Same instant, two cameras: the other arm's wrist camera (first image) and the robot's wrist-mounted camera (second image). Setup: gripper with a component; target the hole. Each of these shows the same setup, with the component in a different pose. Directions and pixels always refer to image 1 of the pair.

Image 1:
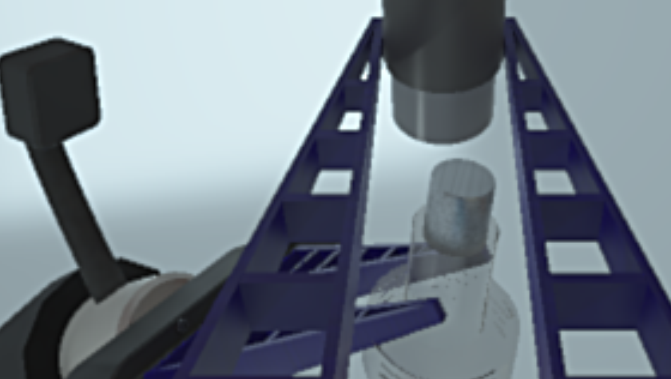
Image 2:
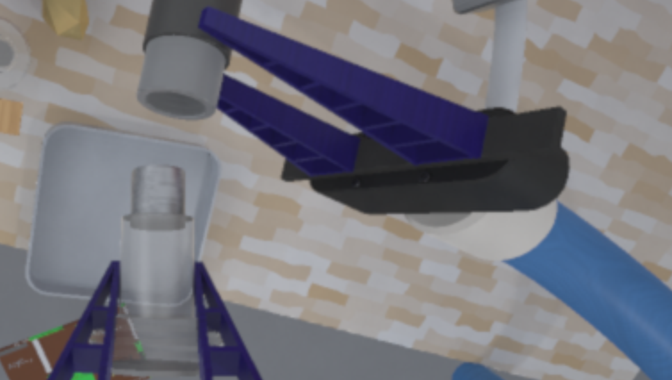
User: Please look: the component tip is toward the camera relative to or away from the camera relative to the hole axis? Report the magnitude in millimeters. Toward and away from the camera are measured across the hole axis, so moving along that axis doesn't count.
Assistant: 1.9 mm toward
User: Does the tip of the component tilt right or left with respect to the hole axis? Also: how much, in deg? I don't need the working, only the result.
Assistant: 6° right
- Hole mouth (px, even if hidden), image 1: (442,110)

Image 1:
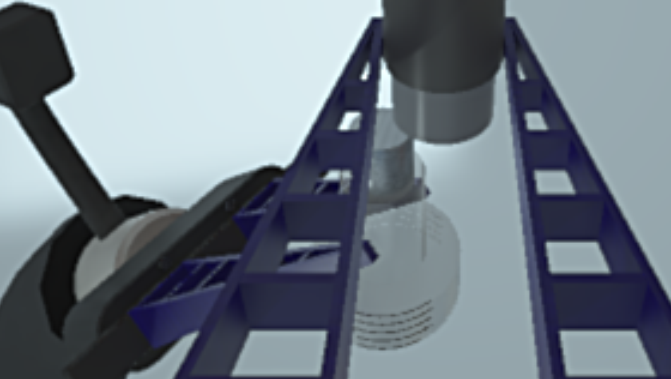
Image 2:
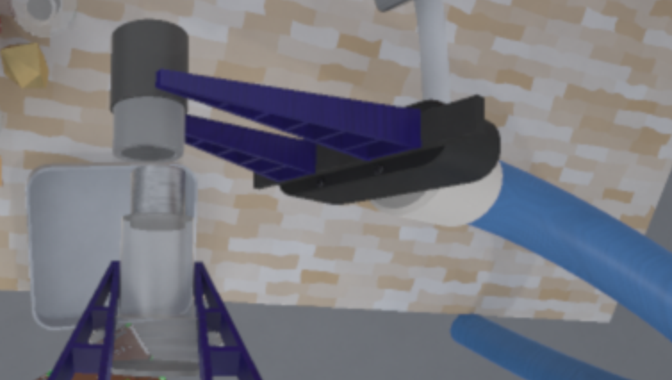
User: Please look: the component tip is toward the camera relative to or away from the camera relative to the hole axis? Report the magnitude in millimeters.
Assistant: 6.5 mm away
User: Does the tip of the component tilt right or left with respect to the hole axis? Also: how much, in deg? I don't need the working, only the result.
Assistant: 0°
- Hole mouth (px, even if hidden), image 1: (442,110)

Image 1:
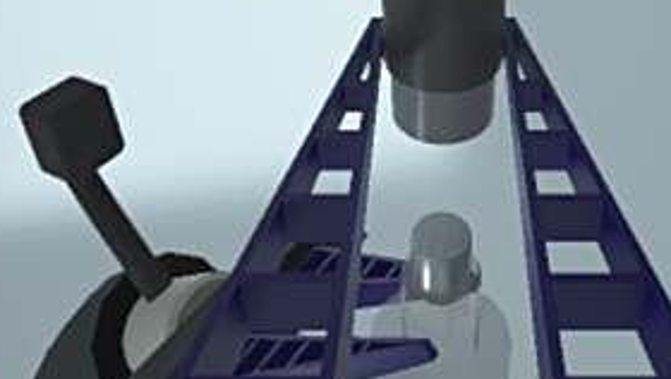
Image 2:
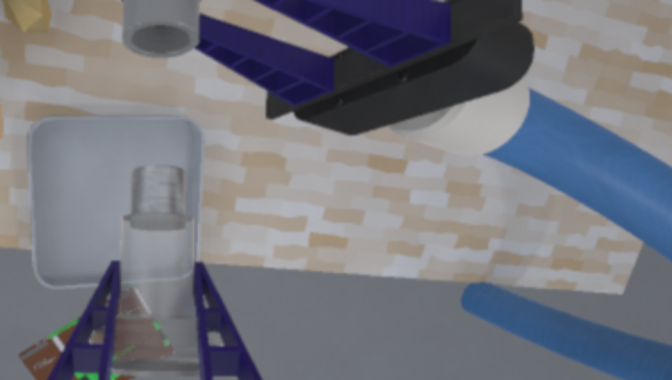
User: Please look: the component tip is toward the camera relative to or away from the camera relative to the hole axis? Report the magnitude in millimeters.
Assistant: 0.0 mm
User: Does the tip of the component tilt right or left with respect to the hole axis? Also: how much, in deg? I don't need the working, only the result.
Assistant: 0°
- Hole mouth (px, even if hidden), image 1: (442,110)

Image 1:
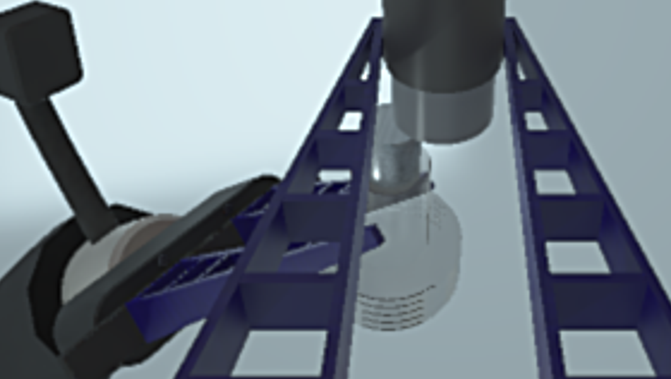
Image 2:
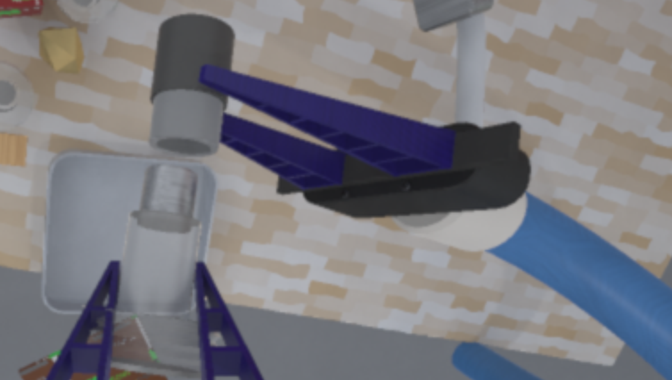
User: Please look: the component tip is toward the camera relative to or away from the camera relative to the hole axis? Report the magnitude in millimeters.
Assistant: 13.4 mm away
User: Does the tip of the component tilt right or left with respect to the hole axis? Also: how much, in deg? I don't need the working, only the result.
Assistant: 1° right
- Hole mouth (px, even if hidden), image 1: (442,110)

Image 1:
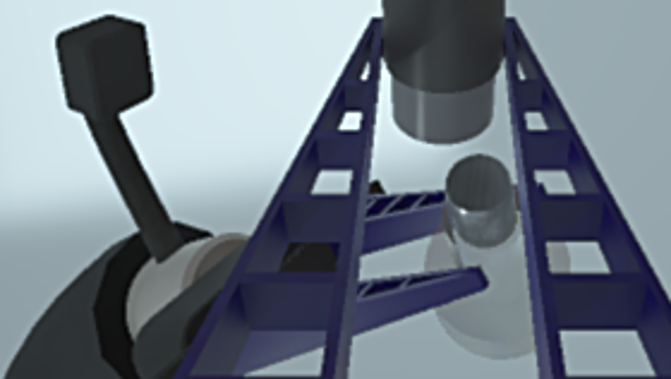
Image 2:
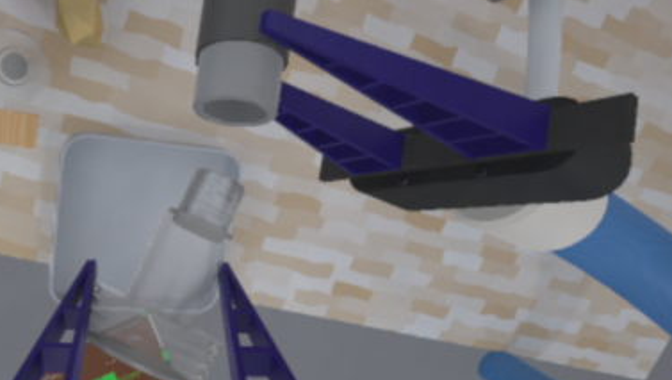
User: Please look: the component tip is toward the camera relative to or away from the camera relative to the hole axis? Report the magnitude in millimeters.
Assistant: 5.3 mm toward
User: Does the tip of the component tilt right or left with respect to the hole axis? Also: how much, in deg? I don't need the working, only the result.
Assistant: 9° left
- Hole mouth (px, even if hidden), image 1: (442,110)
